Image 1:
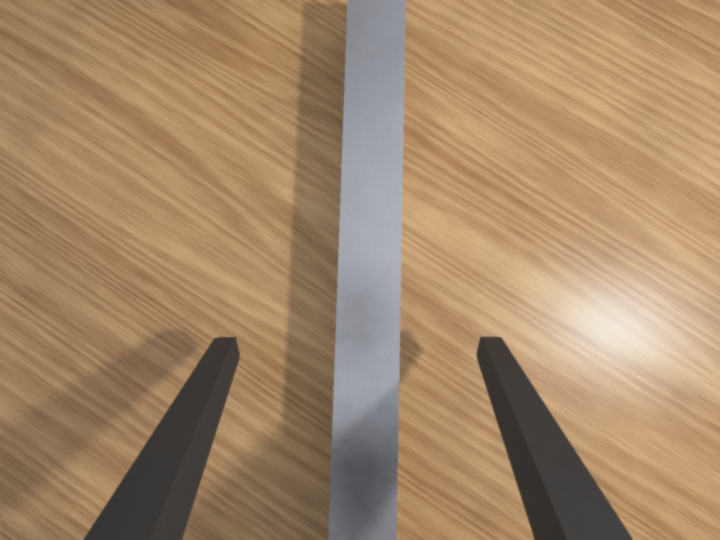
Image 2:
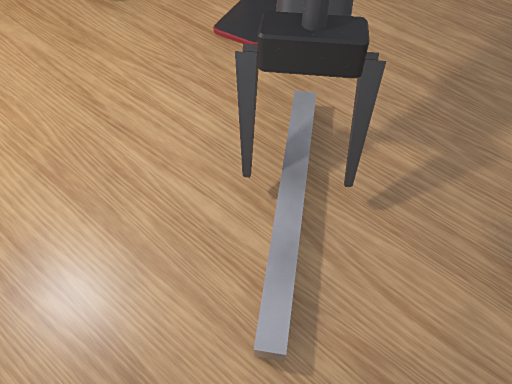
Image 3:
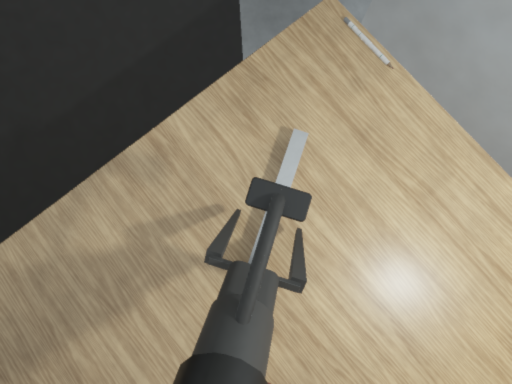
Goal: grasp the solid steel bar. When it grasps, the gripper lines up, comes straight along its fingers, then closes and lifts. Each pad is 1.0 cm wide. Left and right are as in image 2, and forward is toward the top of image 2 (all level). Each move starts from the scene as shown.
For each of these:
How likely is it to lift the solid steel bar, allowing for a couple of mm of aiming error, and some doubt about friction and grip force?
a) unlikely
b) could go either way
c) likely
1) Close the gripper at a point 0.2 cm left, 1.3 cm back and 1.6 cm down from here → c
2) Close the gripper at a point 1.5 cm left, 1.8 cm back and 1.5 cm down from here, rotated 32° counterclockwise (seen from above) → a
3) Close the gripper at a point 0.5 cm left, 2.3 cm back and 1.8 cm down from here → c
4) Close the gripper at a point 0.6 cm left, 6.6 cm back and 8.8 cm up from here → a
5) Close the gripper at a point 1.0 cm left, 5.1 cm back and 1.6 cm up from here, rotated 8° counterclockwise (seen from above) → a
